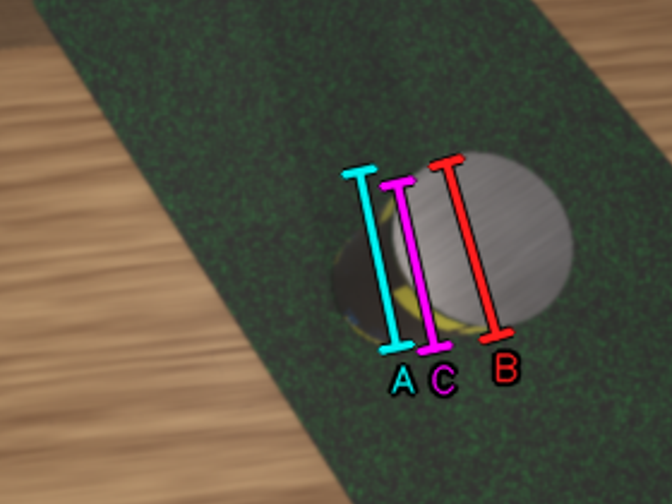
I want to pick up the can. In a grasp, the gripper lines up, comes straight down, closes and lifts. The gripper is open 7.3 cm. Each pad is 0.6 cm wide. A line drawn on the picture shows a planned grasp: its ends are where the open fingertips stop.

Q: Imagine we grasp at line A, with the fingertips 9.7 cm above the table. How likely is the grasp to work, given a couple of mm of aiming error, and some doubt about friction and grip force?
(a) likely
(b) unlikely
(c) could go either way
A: b
